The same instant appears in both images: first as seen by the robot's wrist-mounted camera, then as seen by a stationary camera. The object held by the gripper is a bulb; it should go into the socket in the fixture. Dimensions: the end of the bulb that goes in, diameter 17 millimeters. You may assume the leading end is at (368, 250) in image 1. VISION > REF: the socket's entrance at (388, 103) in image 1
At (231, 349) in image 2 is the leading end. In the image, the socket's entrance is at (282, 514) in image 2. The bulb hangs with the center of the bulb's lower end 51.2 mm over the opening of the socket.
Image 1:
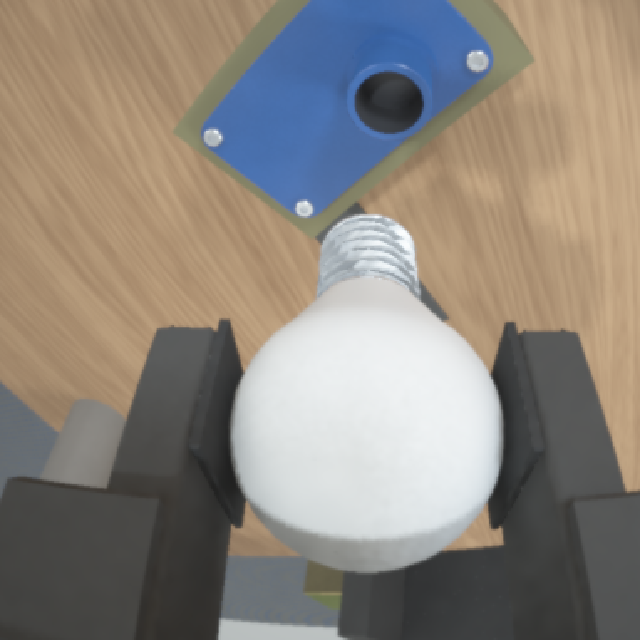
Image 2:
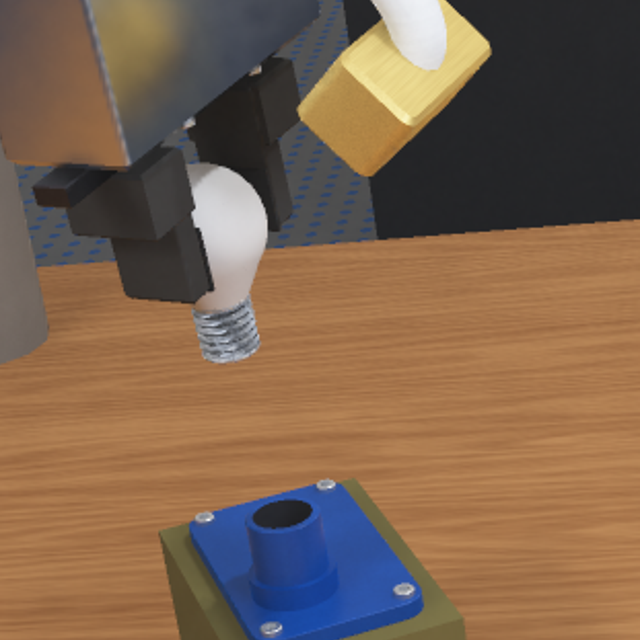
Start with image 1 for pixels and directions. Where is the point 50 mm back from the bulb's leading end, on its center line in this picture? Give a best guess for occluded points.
(366, 522)

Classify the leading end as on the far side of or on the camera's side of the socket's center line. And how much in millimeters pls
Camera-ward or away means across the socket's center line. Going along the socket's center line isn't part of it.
far side, 7.3 mm

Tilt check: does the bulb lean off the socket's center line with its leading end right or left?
left

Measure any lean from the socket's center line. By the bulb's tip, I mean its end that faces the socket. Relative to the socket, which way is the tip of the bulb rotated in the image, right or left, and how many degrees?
Left, 5 degrees

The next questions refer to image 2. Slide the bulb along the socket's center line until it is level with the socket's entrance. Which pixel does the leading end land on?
(260, 510)

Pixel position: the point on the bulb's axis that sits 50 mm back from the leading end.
(192, 187)

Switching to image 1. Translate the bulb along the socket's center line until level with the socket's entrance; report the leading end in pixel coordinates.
(387, 129)

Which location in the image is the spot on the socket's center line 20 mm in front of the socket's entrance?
(382, 137)

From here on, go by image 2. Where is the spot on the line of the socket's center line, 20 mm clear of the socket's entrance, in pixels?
(271, 452)

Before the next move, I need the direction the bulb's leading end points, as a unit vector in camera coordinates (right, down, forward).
[0.15, 0.84, 0.51]

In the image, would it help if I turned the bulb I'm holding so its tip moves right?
No

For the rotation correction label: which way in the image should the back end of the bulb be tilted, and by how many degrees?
Right, 3°
